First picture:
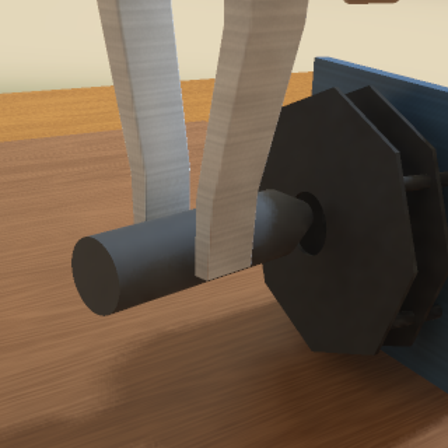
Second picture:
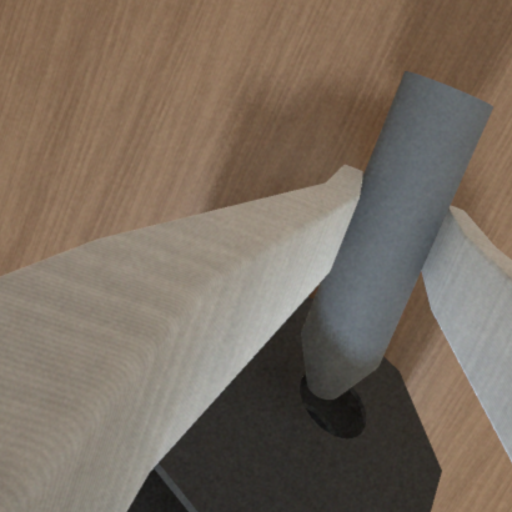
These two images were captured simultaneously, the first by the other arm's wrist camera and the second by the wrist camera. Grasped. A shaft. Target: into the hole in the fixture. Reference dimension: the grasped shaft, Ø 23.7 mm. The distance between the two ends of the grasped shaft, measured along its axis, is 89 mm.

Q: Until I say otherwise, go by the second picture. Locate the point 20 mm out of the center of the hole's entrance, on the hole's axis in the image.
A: (371, 353)
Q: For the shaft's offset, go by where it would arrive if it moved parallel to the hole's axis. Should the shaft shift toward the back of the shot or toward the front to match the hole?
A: Toward the back
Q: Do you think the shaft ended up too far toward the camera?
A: Yes
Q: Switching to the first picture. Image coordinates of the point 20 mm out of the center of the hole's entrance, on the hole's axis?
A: (261, 230)
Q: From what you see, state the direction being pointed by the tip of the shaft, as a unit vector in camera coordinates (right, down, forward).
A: [0.70, -0.21, 0.68]
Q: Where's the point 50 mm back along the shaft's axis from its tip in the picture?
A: (197, 246)
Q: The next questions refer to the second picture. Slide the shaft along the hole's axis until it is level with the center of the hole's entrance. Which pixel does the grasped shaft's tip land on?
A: (308, 405)
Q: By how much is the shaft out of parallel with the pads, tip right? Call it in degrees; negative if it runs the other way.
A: 0
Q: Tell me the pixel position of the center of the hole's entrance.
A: (333, 401)
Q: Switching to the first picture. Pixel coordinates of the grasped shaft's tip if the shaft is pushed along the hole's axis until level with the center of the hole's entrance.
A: (320, 212)
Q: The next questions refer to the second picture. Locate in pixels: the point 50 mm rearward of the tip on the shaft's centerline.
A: (389, 229)
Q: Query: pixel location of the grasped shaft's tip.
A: (324, 385)
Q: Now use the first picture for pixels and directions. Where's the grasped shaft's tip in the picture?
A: (302, 214)
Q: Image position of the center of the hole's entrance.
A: (307, 223)
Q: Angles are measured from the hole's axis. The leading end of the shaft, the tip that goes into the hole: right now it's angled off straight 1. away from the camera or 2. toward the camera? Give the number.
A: 1
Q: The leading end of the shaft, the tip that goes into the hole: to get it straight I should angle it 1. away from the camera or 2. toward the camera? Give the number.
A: 2
